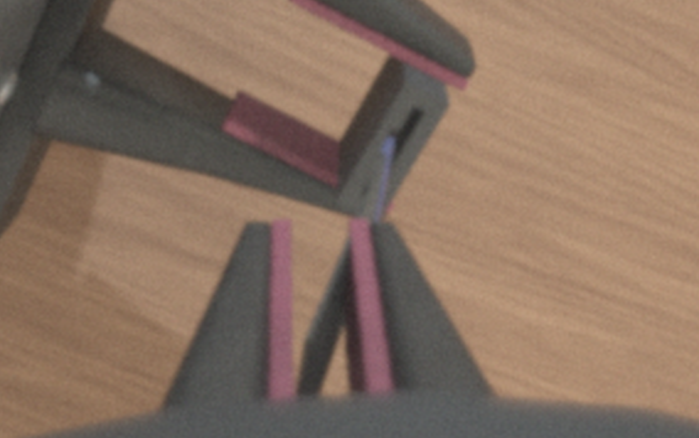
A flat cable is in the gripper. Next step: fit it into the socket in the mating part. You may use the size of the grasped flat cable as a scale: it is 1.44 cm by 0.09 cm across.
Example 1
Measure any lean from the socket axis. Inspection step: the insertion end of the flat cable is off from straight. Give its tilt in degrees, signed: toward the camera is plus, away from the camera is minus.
-5.3°
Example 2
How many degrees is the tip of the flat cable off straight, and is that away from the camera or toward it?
5.3°, away from the camera
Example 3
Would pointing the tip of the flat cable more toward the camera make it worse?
No
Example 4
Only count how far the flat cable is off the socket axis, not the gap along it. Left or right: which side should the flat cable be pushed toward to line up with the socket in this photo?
right
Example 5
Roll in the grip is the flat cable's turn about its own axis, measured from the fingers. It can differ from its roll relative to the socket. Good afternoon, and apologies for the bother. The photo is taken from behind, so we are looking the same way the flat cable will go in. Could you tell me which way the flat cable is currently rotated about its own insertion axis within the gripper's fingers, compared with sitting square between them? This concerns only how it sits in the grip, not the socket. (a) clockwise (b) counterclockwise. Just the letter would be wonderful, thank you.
a
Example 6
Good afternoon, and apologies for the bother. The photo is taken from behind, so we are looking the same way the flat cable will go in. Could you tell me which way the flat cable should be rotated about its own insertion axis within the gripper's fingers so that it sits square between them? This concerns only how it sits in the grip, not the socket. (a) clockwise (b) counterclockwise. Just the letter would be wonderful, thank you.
b
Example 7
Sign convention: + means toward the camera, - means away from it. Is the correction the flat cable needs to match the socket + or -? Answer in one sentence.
The correction is -.
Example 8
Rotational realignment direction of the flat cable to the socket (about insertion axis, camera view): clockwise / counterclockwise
clockwise
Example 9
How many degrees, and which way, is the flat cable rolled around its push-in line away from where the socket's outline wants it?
18.8° counterclockwise.
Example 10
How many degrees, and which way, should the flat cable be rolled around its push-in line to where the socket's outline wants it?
18.8° clockwise.
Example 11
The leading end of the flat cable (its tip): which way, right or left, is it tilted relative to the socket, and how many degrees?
Right, 7.9°
